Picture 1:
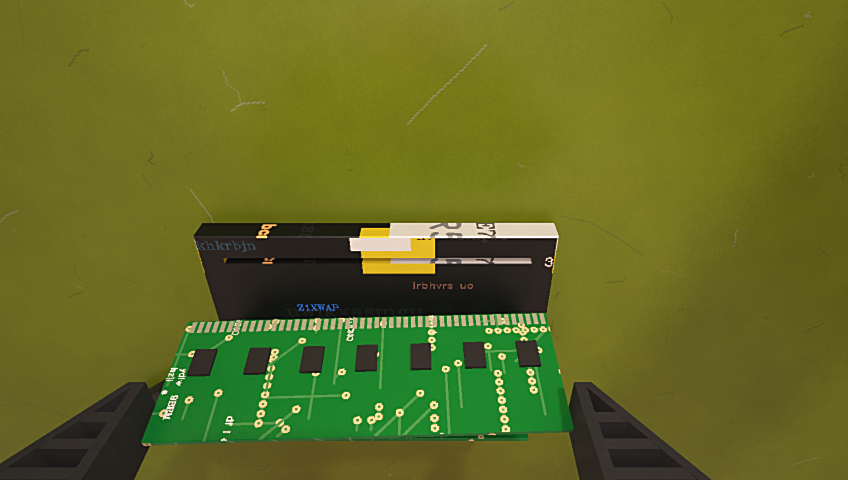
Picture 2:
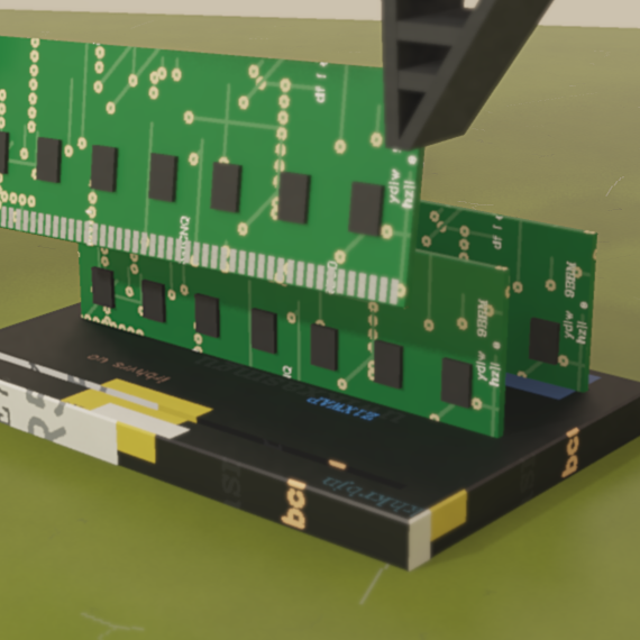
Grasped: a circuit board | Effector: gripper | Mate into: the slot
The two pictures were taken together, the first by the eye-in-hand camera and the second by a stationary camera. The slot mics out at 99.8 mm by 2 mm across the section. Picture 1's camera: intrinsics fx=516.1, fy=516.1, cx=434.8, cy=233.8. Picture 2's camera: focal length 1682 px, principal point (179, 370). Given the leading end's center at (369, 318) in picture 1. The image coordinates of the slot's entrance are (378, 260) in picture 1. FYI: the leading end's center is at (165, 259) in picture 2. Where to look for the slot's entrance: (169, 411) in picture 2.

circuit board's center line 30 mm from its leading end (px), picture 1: (361, 419)
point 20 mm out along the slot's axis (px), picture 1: (371, 301)
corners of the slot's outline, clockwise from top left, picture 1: (230, 258), (525, 258), (524, 263), (231, 263)
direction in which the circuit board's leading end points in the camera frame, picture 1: [-0.03, -0.68, 0.73]
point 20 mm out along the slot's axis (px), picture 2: (166, 300)
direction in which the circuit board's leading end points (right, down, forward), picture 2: [-0.06, 0.98, 0.21]
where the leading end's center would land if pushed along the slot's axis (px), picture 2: (170, 411)
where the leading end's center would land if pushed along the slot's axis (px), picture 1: (378, 260)
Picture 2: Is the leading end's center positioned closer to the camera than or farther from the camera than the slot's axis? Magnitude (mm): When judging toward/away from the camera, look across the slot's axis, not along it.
0 mm
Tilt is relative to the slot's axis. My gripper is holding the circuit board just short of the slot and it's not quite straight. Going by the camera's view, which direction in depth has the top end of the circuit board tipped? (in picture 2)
Away from the camera
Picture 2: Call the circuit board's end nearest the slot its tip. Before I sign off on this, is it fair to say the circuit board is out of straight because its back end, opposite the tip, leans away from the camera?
Yes
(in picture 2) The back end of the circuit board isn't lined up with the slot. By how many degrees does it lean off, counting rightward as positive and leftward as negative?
+5°
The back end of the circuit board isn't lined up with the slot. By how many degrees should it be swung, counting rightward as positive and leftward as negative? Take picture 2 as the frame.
-5°
